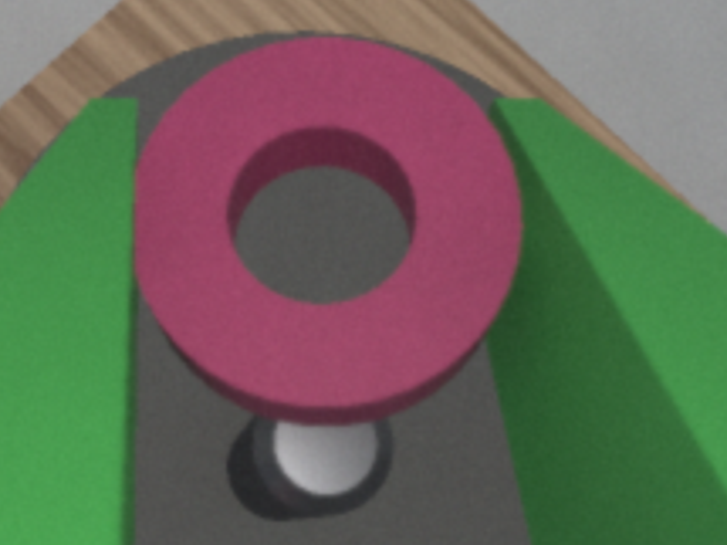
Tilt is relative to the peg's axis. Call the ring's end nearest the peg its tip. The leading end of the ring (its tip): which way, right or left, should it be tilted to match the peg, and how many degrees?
Left, 7.0°
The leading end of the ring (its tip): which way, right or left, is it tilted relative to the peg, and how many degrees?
Right, 7.0°
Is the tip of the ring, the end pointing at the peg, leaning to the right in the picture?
Yes
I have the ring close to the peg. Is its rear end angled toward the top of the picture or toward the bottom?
Top
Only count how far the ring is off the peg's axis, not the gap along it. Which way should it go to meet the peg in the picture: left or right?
Right
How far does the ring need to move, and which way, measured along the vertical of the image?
17 mm toward the bottom
